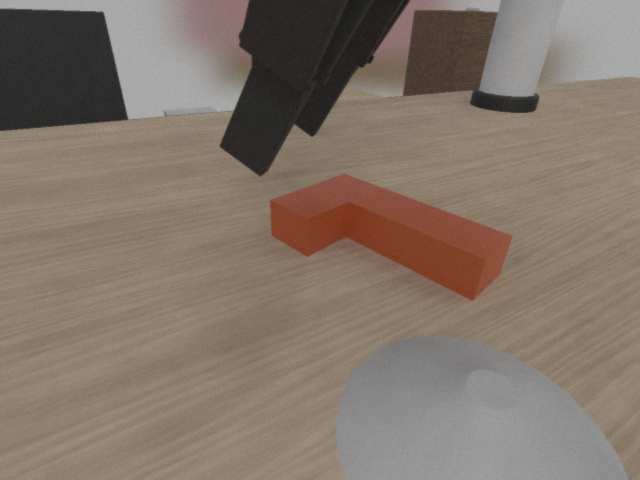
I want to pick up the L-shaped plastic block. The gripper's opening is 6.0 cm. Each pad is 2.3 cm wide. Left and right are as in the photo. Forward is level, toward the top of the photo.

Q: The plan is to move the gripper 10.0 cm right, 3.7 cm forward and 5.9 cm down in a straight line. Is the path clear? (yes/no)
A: no
